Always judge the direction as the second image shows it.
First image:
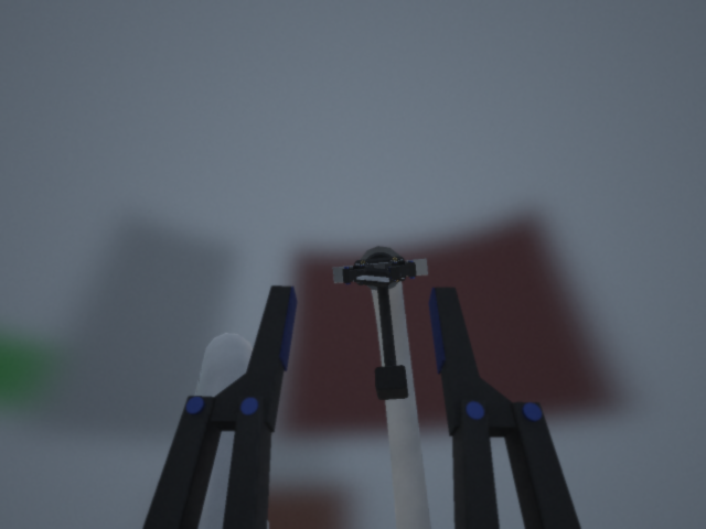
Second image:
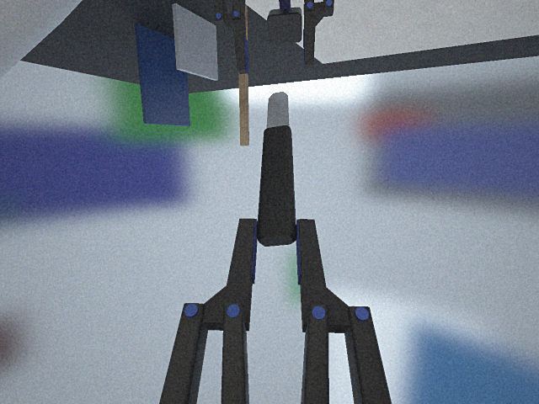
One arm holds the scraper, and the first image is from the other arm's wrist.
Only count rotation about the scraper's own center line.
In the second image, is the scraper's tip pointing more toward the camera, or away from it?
Away
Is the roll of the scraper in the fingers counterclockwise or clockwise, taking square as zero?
Counterclockwise
